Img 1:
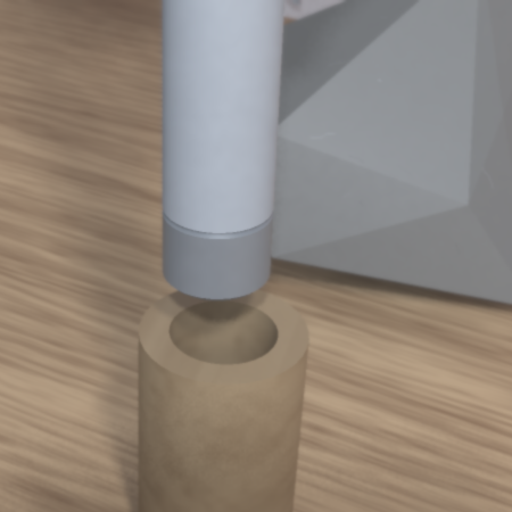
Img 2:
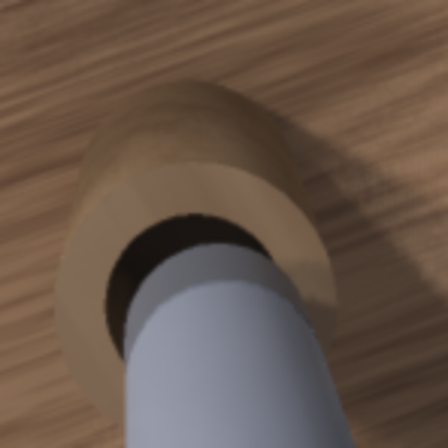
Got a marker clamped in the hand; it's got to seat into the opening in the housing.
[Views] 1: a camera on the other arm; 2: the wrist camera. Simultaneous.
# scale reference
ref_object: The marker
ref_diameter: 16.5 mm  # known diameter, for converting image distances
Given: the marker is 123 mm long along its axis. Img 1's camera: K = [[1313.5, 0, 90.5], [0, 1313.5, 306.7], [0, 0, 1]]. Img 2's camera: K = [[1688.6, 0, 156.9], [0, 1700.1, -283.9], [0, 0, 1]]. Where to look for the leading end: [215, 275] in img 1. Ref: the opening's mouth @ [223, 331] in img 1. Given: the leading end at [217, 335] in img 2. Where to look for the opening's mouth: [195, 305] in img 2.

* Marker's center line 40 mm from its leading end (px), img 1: [222, 28]
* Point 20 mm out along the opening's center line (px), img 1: [228, 223]
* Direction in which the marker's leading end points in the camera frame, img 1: [0.03, 0.83, 0.55]
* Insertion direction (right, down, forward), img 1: [0.02, 0.82, 0.57]
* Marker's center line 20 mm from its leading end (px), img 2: [233, 422]
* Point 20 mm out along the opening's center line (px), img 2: [200, 381]
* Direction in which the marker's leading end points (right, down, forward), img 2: [-0.03, 0.03, 1.00]
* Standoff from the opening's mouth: 0.0099 m
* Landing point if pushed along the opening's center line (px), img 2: [214, 300]
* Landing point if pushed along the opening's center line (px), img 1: [213, 327]
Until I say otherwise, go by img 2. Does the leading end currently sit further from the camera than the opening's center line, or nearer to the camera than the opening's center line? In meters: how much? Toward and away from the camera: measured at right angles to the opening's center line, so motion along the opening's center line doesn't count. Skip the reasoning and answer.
Nearer, 0.0003 m
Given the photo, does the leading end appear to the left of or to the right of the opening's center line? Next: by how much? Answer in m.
Right, 0.0018 m
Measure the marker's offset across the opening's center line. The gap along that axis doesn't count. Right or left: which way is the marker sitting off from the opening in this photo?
right
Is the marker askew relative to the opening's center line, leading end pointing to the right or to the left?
Left
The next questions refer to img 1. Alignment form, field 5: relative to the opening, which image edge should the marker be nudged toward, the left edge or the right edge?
Right edge
